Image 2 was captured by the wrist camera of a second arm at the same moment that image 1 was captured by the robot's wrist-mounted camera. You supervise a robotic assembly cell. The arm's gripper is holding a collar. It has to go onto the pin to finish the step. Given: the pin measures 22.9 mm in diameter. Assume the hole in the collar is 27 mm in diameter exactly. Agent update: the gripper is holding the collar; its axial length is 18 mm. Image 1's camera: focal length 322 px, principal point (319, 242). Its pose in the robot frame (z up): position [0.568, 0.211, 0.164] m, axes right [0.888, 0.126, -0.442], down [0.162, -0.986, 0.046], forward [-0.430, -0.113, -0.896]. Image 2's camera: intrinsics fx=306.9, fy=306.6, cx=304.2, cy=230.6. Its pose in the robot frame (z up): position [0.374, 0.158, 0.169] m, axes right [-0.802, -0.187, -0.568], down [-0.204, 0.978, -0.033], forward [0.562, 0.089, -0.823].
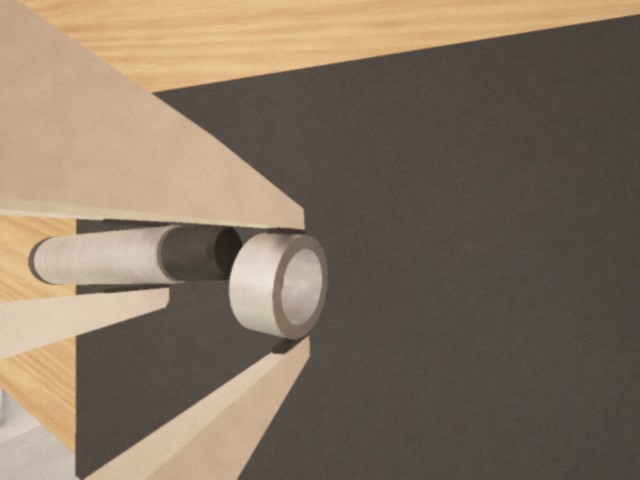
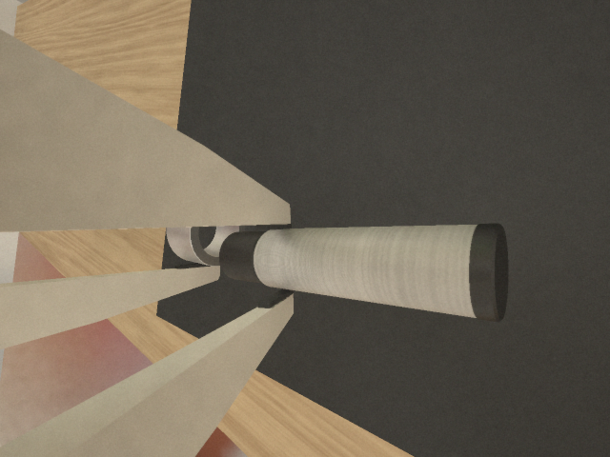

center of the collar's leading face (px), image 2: (220, 230)
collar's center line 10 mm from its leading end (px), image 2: (207, 229)
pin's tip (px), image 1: (229, 251)
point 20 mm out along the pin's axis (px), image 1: (273, 249)
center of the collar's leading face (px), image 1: (263, 280)
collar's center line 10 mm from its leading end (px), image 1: (285, 283)
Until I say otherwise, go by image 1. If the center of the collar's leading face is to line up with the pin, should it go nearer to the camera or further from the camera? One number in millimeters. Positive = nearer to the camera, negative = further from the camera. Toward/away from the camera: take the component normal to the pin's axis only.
1.4
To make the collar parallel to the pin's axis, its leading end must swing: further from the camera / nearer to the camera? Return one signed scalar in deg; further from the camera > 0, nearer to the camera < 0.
-7
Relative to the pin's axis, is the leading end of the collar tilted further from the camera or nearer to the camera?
further
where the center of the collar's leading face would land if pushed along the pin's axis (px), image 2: (237, 230)
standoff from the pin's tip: 14.5 mm
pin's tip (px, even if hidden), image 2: (236, 255)
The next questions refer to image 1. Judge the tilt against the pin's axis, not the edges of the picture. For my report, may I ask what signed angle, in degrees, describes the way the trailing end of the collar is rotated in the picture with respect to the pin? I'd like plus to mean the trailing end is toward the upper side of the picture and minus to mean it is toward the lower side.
-7°
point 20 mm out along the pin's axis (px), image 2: (212, 253)
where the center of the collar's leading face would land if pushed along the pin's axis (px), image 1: (232, 281)
